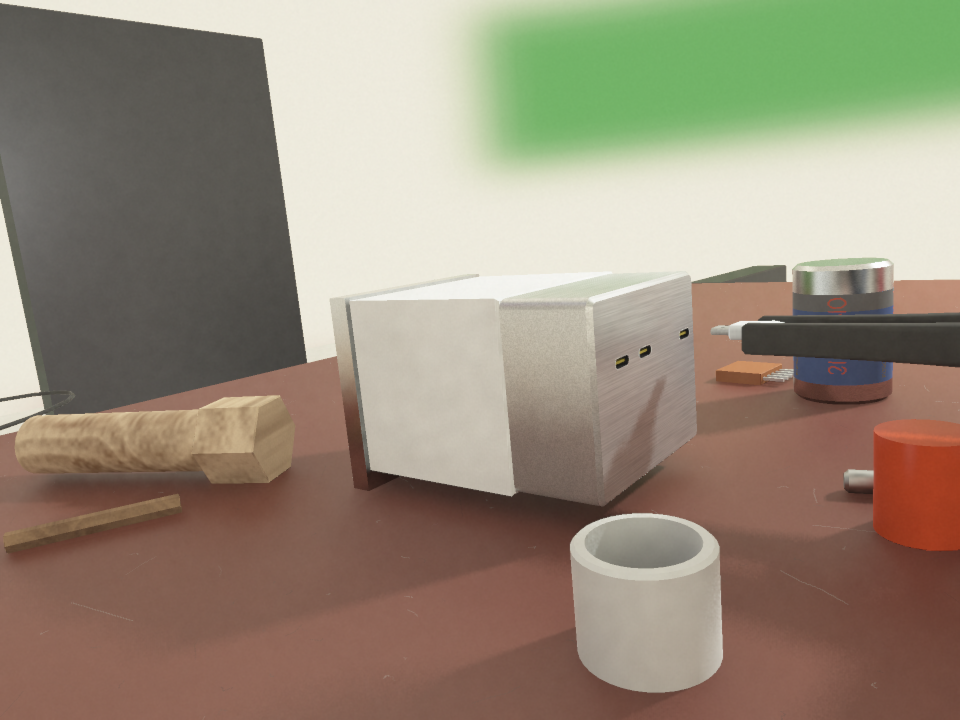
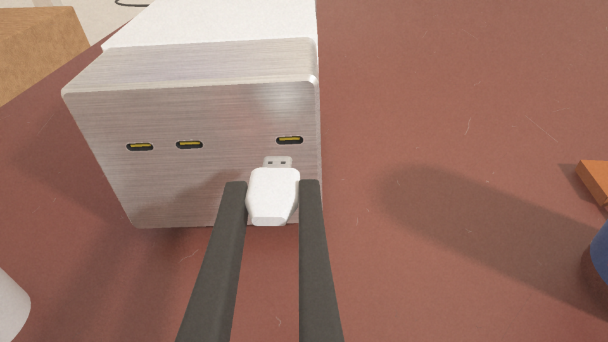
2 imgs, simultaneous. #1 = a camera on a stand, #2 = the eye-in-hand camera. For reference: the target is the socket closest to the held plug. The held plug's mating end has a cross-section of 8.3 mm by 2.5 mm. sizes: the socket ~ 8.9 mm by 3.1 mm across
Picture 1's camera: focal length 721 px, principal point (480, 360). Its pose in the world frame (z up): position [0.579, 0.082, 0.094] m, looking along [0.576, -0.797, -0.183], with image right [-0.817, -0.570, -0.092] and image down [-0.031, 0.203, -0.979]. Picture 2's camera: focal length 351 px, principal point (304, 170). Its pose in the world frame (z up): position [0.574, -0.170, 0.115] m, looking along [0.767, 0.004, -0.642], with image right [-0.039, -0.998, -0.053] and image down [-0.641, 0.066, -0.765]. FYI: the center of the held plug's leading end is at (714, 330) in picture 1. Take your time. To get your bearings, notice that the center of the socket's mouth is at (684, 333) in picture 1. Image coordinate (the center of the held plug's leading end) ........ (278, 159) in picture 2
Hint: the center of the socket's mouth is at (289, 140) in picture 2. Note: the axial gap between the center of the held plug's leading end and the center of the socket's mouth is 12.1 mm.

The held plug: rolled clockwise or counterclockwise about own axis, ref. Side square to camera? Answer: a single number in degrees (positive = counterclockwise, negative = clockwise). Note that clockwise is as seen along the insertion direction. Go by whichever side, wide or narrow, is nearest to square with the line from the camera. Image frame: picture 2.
+10.7

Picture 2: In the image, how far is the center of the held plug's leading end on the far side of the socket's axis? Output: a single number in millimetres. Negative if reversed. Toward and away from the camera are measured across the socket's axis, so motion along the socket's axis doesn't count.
-1.5

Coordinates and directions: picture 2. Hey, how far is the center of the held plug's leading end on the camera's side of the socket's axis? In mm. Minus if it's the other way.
+1.5

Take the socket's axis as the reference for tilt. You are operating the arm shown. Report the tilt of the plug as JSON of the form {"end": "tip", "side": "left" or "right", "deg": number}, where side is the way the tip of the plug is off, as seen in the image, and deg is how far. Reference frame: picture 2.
{"end": "tip", "side": "right", "deg": 1.9}
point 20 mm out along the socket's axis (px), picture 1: (741, 334)
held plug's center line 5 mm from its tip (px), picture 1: (729, 330)
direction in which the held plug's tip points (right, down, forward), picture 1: [-0.77, -0.03, 0.63]
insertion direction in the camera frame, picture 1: [-0.79, -0.04, 0.61]
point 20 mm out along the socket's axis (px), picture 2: (287, 181)
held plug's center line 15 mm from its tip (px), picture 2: (272, 194)
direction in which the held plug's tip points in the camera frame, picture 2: [0.03, -0.63, 0.77]
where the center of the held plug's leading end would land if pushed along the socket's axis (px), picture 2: (280, 135)
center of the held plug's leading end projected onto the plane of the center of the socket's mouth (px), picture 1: (680, 329)
